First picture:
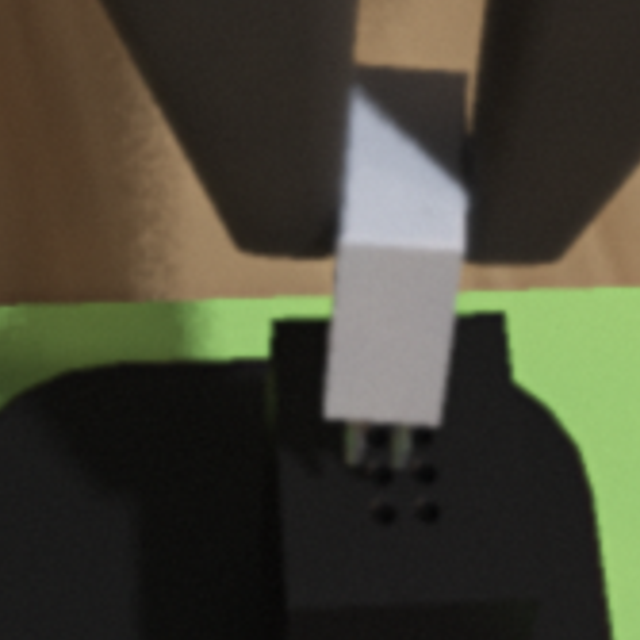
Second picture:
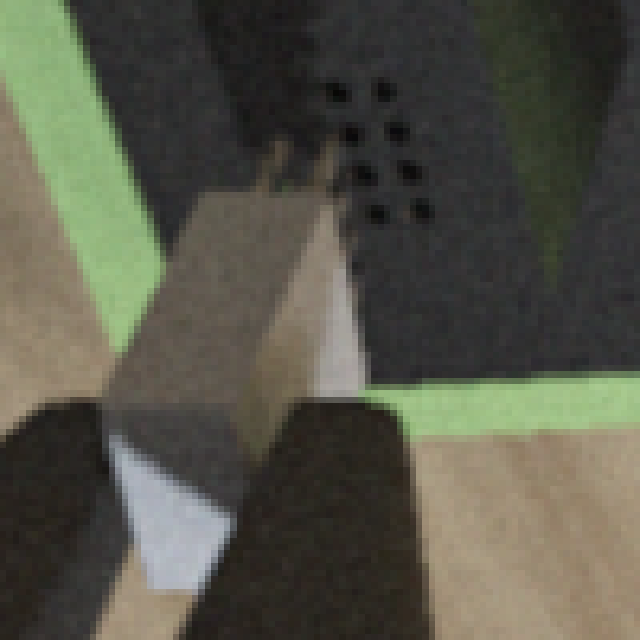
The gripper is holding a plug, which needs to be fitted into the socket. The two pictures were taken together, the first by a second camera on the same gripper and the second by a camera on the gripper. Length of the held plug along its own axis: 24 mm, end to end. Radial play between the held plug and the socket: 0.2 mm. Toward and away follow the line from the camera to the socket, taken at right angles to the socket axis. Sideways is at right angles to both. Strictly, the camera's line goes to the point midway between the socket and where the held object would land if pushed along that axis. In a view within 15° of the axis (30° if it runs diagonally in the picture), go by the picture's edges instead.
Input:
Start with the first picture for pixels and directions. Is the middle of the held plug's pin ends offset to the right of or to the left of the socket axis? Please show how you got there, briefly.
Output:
Leading end at (378, 400), socket at (401, 453)
Gap along the axis ≈ 5.6 mm
Pushed straight in, it lands at (373, 450)
Its miss has a component of 28.2 px to the left
Scale that way ≈ 17.22 px/mm
Offset = 28.2 / 17.22 = 1.6 mm
=> left
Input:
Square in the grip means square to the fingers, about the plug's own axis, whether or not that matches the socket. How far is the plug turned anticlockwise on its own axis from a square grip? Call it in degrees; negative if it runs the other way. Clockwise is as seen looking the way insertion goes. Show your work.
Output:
Across its leading end, its midline runs from (348, 397) to (408, 402)
Square in the fingers, that would run from (348, 399) to (408, 400)
So it's rolled about 3° clockwise
=> -3
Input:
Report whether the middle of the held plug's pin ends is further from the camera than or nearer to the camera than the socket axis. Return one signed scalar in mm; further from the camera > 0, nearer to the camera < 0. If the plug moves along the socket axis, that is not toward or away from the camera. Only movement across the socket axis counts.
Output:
0.0
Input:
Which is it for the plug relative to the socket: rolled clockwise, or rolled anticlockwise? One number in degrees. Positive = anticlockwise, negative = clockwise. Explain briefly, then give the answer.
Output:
Across its leading end, its midline runs from (348, 397) to (408, 402)
Matched to the socket, that would run from (348, 401) to (408, 399)
So it's rolled about 7° clockwise
=> -7
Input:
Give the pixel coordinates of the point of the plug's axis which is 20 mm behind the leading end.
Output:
(401, 195)
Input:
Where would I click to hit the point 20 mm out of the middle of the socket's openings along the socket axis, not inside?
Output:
(425, 260)
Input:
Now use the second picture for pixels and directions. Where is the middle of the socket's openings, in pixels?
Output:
(378, 154)
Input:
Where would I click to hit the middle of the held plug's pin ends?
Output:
(321, 209)
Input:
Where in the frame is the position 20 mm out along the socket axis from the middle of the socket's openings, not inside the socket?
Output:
(280, 381)
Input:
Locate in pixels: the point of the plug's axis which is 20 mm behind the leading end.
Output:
(213, 450)
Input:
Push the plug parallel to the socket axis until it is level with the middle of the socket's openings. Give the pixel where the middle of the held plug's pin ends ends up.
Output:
(347, 151)
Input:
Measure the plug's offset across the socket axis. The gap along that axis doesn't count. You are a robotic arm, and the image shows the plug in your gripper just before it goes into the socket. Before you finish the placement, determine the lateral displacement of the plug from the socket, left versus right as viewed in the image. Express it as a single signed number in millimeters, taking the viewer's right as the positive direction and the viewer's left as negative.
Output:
-1.5 mm
